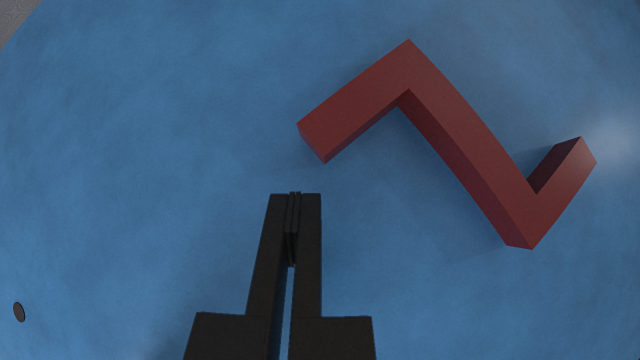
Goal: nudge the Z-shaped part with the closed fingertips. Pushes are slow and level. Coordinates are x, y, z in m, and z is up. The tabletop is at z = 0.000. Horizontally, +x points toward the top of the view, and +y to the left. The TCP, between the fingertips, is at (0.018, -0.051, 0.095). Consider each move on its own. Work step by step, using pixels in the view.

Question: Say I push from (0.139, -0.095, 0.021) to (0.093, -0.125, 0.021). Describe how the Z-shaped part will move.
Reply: Center of mass: (467, 147)
Path: (375, 25) to (426, 89)
Looking along the push, its line passes 0.003 m right of the center of mass.
That leaves almost no lever to turn it.
Answer: It slides along with almost no turn.

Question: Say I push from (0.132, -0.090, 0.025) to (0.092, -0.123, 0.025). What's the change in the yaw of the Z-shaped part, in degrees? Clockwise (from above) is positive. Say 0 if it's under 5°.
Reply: Center of mass: (467, 147)
Path: (369, 30) to (425, 88)
The line of the push goes through the center of mass.
That leaves almost no lever to turn it.
Answer: 0

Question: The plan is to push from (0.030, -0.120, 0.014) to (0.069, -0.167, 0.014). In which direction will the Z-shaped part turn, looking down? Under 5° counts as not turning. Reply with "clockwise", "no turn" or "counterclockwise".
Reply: Center of mass: (467, 147)
Path: (421, 189) to (483, 131)
The line of the push goes through the center of mass.
That leaves almost no lever to turn it.
Answer: no turn

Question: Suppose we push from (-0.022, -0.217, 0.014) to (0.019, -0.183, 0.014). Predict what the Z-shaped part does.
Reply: Center of mass: (467, 147)
Path: (544, 260) to (508, 205)
The line of the push goes through the center of mass.
That leaves almost no lever to turn it.
Answer: It slides along with almost no turn.
